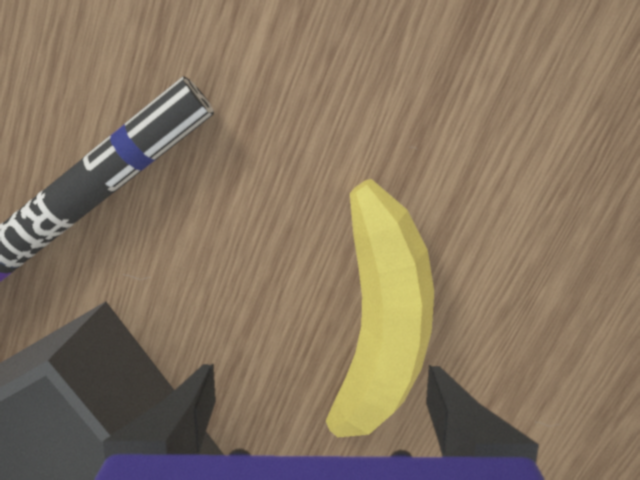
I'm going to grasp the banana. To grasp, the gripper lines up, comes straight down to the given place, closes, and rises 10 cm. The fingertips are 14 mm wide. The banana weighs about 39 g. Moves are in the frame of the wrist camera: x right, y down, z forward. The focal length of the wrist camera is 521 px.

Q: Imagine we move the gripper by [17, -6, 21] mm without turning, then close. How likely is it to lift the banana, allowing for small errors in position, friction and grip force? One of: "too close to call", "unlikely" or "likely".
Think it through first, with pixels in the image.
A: Open fingertips: [274, 348] and [462, 350]
Their height above the table: 30 mm
Way in: clear.
Between the pads: nothing. They close 6 mm short of it.
Answer: unlikely
